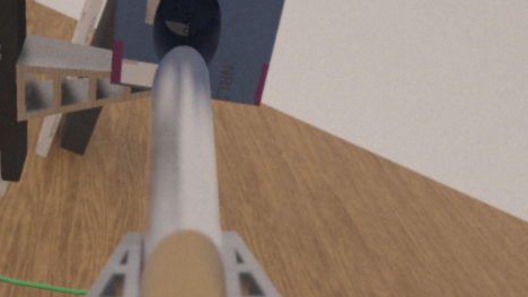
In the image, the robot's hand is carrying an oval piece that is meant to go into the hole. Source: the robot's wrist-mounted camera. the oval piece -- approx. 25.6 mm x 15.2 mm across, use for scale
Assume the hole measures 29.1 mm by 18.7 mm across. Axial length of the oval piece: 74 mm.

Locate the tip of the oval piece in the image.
(180,92)
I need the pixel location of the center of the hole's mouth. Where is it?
(186,31)
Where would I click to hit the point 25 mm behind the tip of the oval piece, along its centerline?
(180,142)
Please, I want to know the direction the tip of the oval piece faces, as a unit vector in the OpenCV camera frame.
[-0.03, -0.68, 0.73]
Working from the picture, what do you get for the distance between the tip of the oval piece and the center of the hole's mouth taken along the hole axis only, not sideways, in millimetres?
17
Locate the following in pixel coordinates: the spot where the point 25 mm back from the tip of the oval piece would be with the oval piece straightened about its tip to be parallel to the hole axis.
(176,141)
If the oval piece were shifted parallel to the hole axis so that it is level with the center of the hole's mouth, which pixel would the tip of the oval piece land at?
(181,63)
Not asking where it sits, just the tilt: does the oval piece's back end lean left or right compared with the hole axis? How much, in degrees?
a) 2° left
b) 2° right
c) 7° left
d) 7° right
b
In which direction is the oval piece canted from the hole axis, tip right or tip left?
Left
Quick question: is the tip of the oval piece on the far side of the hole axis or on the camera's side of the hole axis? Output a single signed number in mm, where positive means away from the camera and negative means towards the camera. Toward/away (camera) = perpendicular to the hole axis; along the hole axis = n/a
+9
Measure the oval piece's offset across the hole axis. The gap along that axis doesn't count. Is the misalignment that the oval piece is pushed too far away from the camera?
Yes
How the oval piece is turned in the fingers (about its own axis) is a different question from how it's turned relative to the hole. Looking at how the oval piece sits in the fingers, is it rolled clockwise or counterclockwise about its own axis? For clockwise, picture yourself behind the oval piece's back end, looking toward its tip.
Clockwise
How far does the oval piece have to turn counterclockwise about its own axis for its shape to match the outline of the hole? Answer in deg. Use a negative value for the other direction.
-1
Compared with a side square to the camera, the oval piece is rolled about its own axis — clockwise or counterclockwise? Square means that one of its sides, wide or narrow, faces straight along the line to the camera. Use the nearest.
Clockwise
